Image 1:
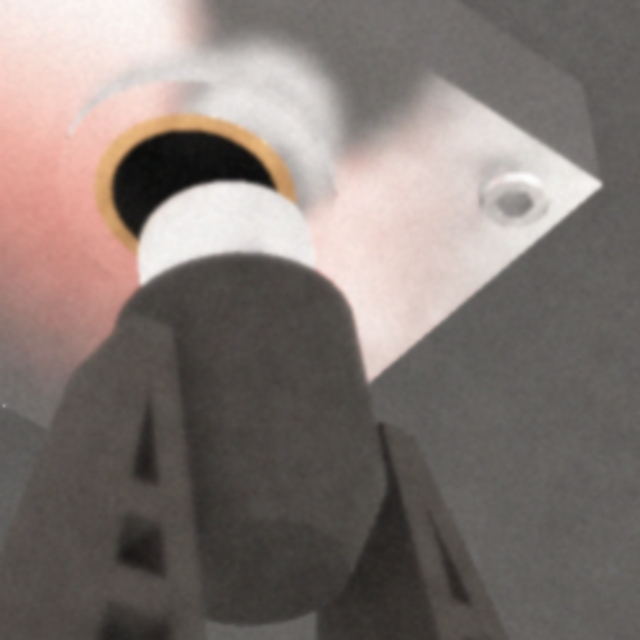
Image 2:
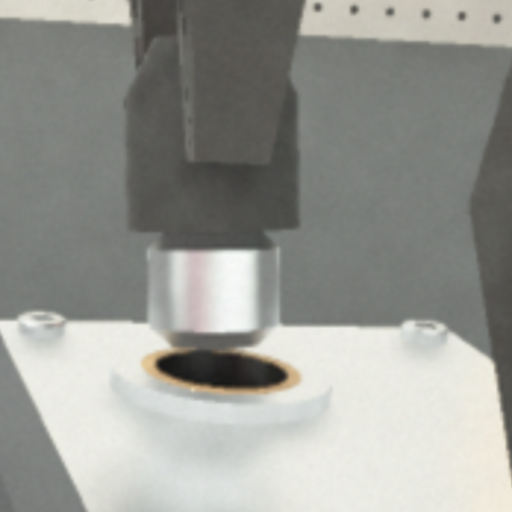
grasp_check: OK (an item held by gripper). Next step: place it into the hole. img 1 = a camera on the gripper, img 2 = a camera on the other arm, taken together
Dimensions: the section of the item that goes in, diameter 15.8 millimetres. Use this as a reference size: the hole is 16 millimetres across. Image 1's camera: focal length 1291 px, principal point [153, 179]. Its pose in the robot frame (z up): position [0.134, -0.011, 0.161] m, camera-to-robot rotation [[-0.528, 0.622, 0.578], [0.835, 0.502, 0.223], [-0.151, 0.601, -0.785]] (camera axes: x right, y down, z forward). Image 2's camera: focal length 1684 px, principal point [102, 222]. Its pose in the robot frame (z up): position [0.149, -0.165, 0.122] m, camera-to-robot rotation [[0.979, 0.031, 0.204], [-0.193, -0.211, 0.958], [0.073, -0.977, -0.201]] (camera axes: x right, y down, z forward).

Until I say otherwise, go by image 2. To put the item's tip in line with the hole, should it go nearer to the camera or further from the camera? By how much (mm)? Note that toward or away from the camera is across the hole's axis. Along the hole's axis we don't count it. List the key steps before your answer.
Image 2: tip at [214, 344], hole at [221, 369]
Image 1: tip at [223, 230], hole at [194, 198]
Let g be the gap along the axis, d the offset away from image 2's camera, and s the offset to the right in image 2
s ≈ -1.1 mm
In image 2 it looks 3.0 mm out along the axis: 0.96 g + 0.28 d = 3.0
In image 1 it looks 3.3 mm across the axis (right is positive): 0.76 d - 0.65 s = 3.3
Solving: g = 2.1 mm, d = 3.4 mm
Answer: 3.4 mm nearer
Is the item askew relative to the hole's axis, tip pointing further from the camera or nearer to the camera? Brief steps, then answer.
If it were straight, the item would be seen about 75° from end-on
It's seen about 83° from end-on
Its rear end leans 83 - 75 = 8° further from the camera, so its tip points nearer to the camera
Answer: Nearer
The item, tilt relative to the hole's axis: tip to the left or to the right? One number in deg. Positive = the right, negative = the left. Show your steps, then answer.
Tip at [214, 344]
20 mm back along its center line: [212, 178]
If it were straight, that would be at [229, 181]
The difference has a component of 17.3 px to the left
At about 8.41 px/mm, that's 17.3 / 8.41 = 2.1 mm
Its rear end leans asin(2.1 / 20) = 6° that way, so its tip points to the right
Answer: 6
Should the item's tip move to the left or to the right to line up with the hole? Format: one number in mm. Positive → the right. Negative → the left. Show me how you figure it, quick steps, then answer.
Tip at [214, 344], hole at [221, 369]
Gap along the axis ≈ 2.1 mm
Pushed straight in, it lands at [212, 360]
Its miss has a component of 8.9 px to the left
Scale that way ≈ 8.37 px/mm
Offset = 8.9 / 8.37 = 1.1 mm
Answer: 1.1
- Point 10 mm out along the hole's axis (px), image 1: [179, 267]
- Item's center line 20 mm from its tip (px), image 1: [239, 394]
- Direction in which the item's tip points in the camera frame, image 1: [-0.02, -0.64, 0.77]
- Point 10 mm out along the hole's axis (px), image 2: [228, 288]
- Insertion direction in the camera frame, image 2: [-0.07, 0.98, 0.20]
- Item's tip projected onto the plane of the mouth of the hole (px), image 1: [225, 216]
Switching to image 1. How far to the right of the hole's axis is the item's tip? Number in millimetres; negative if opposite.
3.3
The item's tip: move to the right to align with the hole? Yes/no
No
